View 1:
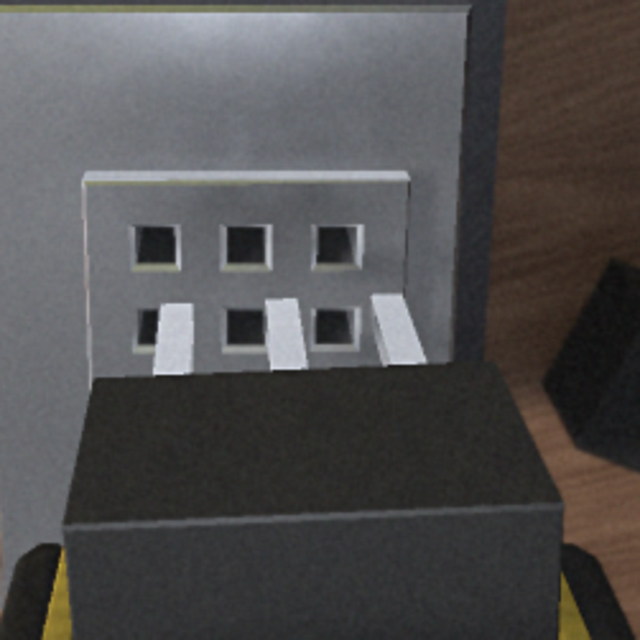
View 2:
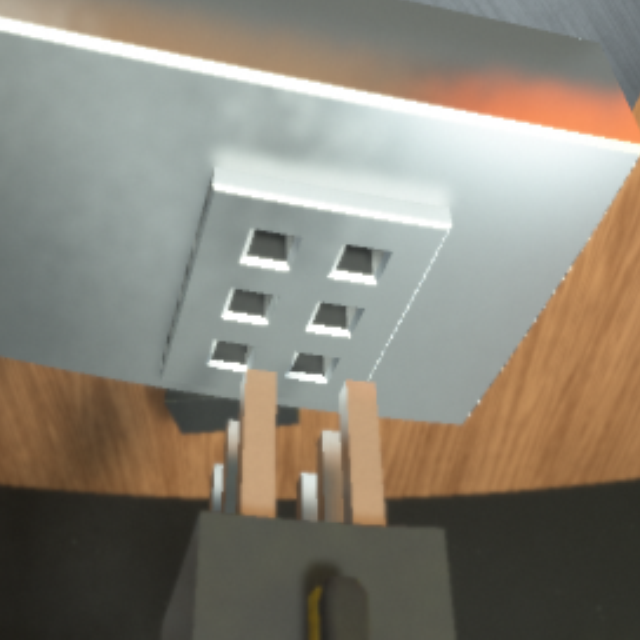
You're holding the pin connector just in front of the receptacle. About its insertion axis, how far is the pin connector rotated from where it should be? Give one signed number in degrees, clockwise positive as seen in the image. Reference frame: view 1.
-2°
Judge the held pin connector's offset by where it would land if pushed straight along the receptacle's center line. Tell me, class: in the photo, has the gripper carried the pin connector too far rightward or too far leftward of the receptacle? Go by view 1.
It has carried it too far rightward.
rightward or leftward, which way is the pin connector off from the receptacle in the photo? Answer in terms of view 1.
rightward
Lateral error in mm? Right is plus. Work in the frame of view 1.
4 mm
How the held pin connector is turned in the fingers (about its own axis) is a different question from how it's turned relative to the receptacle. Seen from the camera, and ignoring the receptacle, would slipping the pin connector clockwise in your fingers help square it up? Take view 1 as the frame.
Yes
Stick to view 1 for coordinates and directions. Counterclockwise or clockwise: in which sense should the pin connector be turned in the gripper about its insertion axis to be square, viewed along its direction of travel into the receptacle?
Clockwise
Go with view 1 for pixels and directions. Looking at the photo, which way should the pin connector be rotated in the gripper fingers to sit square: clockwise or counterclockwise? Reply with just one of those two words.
clockwise
